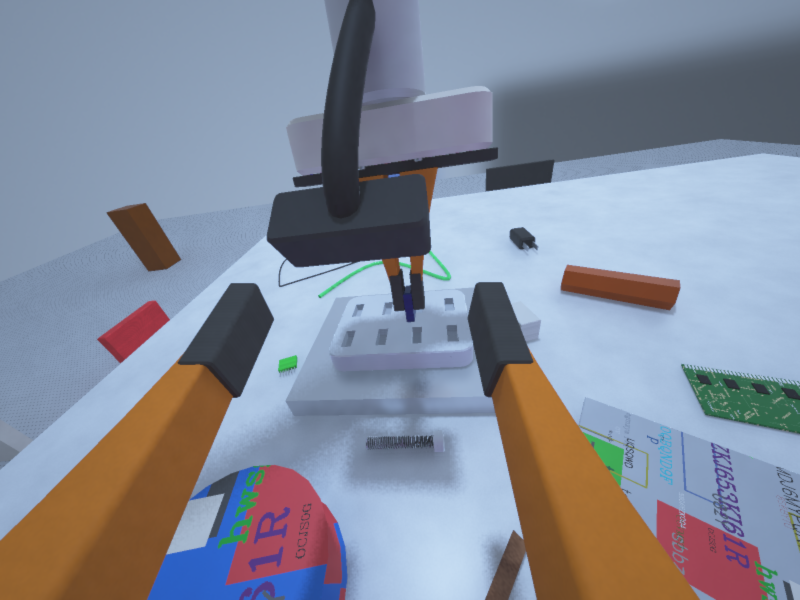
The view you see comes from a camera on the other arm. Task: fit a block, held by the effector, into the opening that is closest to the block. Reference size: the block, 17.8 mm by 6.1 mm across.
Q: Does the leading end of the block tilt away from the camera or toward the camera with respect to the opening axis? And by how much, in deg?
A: Toward, 10.6 deg

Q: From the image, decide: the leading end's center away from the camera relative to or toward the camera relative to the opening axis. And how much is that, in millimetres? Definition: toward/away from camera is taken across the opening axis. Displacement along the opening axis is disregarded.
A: Away, 2 mm

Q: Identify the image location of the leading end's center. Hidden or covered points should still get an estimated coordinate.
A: [411, 317]

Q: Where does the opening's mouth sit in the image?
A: [416, 334]

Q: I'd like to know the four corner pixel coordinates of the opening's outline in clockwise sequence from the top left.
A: [412, 327], [421, 326], [421, 343], [410, 343]

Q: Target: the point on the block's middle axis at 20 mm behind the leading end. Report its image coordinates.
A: [408, 293]

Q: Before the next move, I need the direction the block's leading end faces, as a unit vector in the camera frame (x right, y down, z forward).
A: [0.12, 0.91, 0.39]

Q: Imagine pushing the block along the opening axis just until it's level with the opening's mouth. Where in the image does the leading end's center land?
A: [414, 333]

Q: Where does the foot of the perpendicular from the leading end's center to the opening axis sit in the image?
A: [414, 318]

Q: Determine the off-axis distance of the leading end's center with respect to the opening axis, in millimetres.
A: 3 mm
